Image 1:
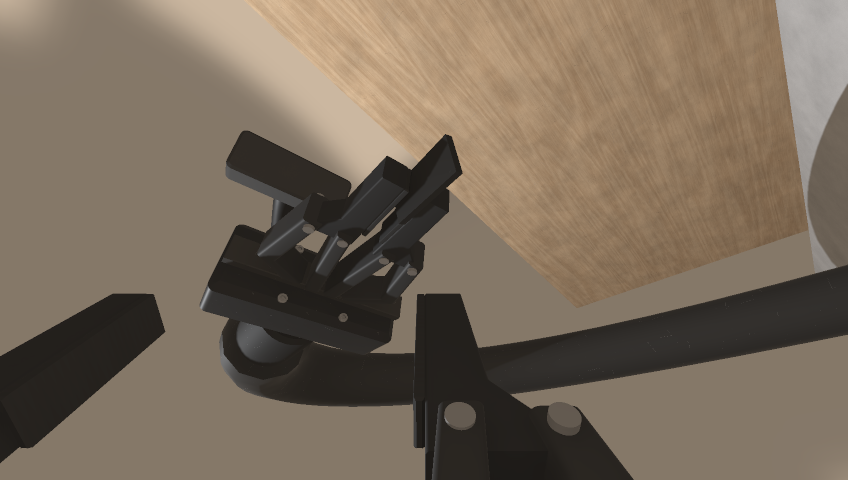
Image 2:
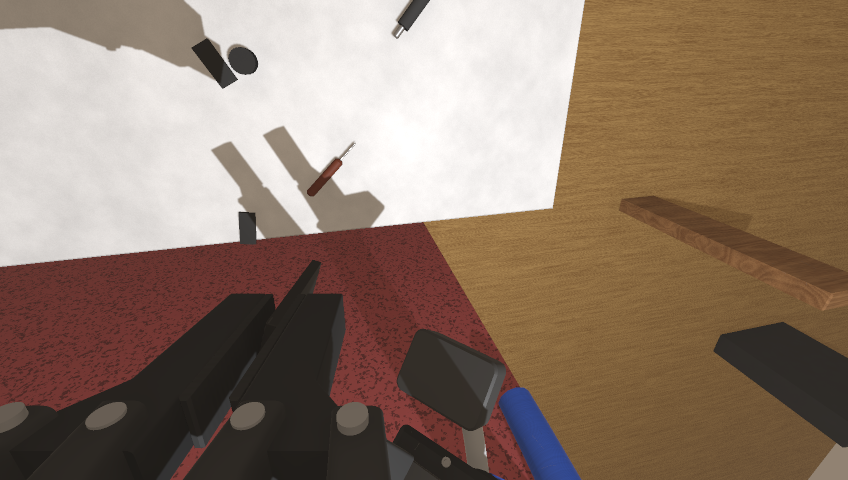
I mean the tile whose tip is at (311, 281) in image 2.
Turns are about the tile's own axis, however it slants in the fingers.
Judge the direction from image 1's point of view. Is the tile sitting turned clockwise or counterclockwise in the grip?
Counterclockwise

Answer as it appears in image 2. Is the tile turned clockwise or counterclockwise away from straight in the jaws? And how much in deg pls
Clockwise, 20 degrees

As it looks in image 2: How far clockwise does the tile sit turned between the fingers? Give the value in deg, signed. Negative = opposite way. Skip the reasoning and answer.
+20

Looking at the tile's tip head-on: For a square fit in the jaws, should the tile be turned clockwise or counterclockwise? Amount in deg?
Clockwise, 20 degrees

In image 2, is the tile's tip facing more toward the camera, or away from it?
Away
